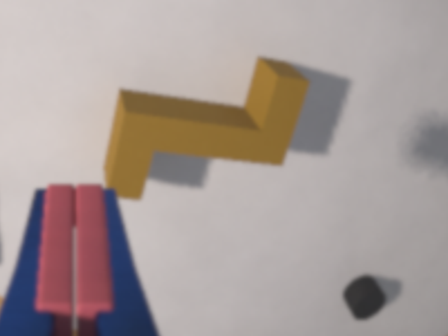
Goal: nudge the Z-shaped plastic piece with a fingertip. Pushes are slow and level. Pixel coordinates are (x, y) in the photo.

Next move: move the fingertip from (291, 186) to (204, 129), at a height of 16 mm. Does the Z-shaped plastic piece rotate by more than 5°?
Yes
